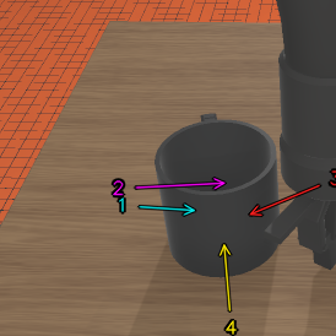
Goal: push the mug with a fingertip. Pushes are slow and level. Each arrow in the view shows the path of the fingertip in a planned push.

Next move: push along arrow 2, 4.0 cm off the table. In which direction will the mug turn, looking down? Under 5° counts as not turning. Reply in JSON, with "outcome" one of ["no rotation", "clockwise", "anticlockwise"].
{"outcome": "clockwise"}
